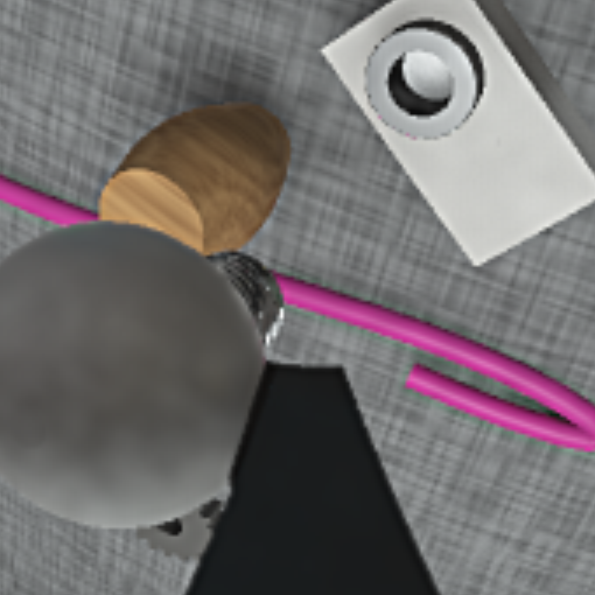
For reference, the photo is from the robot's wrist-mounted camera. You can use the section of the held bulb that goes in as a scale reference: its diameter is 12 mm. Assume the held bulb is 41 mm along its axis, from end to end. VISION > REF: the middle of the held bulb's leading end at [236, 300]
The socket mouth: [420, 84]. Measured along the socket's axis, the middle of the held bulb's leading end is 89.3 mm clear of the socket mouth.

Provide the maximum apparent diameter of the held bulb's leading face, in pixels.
104 px

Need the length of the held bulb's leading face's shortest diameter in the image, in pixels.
90 px

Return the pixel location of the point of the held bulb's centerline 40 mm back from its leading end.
[29, 422]

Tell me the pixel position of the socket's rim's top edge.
[419, 51]

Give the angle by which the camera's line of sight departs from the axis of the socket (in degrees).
21.2 degrees

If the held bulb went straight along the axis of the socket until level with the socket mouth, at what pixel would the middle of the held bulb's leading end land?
[425, 84]

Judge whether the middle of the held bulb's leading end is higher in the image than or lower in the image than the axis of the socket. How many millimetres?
higher, 0.1 mm

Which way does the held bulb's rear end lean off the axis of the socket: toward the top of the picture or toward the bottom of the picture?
up

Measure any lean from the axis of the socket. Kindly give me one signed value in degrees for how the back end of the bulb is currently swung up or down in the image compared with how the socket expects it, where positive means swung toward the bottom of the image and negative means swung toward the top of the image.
-13.8°

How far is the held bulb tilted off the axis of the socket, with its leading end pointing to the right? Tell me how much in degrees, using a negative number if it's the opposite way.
-1.6

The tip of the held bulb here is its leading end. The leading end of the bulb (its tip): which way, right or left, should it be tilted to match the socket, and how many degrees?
Right, 1.6°

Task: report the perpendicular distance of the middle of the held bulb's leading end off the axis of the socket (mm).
1.1 mm
